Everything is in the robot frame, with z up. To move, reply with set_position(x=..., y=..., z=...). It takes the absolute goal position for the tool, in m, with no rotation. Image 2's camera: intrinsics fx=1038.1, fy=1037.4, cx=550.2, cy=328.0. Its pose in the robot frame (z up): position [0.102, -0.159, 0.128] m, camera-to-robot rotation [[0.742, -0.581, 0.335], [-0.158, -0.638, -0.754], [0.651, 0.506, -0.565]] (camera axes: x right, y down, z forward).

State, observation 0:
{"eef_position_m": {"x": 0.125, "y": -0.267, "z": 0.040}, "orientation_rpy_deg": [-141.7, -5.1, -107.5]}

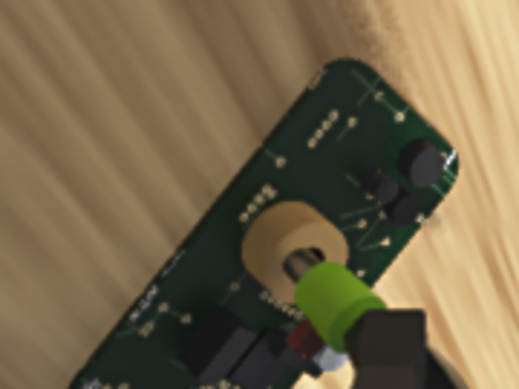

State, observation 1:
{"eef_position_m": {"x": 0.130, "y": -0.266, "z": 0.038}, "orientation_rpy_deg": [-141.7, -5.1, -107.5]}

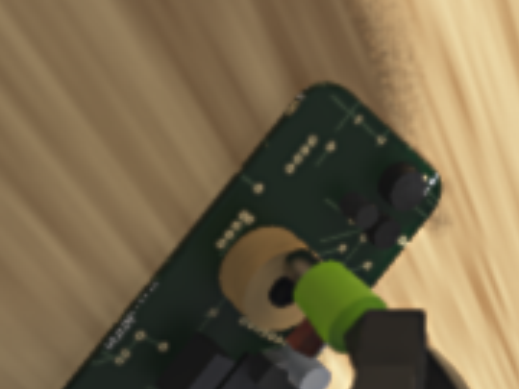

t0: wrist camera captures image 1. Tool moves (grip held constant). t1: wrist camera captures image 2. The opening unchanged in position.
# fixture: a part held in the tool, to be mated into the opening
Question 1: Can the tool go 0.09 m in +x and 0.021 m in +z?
set_position(x=0.220, y=-0.266, z=0.059)
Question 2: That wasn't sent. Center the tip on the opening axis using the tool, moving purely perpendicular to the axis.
set_position(x=0.127, y=-0.271, z=0.038)
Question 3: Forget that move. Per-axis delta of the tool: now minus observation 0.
{"x": 0.005, "y": 0.001, "z": -0.002}
